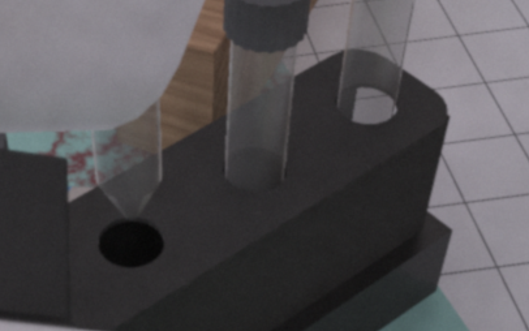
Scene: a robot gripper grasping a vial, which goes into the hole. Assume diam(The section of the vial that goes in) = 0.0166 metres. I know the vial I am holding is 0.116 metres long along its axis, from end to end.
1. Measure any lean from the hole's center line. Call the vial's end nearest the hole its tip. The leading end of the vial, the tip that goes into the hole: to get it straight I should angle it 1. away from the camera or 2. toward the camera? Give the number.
2

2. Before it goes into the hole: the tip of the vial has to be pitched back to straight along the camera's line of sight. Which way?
Toward the lens

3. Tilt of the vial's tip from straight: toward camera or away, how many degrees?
Away, 2°
